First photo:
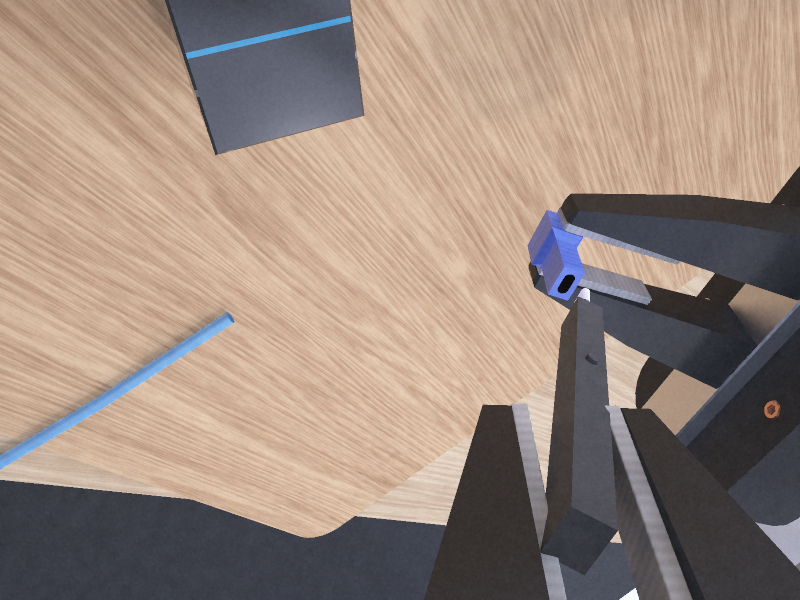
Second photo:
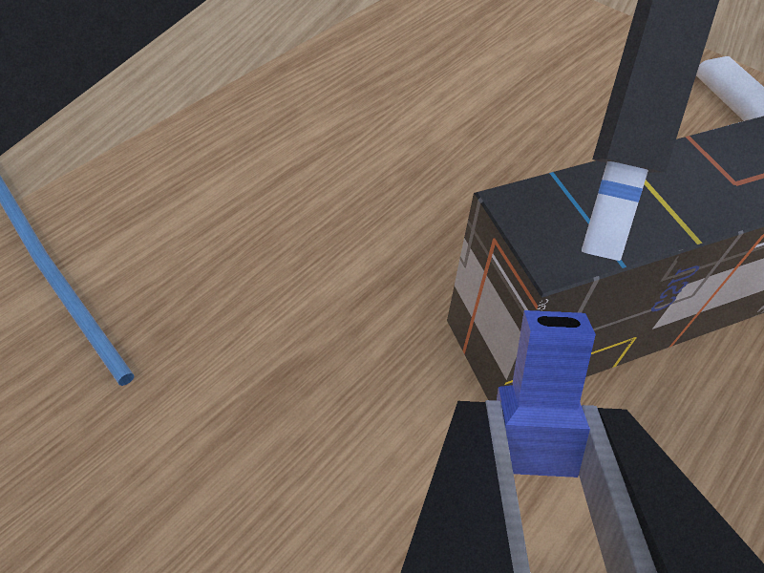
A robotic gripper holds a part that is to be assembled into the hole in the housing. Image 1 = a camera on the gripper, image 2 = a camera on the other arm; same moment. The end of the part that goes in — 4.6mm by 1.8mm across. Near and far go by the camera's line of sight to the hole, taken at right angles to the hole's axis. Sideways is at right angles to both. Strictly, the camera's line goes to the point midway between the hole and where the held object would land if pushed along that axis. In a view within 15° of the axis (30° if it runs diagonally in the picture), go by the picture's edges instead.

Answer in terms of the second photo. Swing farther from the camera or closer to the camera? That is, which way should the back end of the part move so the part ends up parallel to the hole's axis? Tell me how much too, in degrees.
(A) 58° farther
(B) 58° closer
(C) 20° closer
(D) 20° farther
C
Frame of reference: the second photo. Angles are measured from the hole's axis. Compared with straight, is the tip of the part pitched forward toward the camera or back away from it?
The tip is pitched forward toward the camera.
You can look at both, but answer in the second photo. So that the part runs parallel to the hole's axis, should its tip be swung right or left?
right
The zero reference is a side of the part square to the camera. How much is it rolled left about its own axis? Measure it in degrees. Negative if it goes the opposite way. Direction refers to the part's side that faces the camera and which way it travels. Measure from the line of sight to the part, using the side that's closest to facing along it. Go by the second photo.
-20
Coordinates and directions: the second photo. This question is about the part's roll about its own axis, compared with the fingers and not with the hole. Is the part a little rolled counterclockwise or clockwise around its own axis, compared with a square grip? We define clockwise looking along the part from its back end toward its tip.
clockwise
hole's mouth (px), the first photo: (566, 284)
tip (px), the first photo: (581, 297)
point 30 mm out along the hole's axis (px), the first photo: (593, 380)
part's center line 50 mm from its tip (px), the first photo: (579, 426)
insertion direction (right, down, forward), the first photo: [0.05, -0.59, 0.80]
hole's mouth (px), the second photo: (558, 321)
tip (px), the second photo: (600, 256)
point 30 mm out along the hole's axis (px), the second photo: (608, 67)
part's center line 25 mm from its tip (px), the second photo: (667, 33)
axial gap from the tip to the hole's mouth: 9.2 mm
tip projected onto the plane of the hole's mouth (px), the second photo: (585, 323)
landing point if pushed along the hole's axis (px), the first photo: (573, 272)
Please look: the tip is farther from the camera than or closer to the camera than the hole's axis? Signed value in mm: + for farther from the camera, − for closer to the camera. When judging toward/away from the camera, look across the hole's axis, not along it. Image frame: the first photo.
-2.4
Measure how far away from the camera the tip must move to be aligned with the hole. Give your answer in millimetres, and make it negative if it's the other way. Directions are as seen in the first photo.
2.4
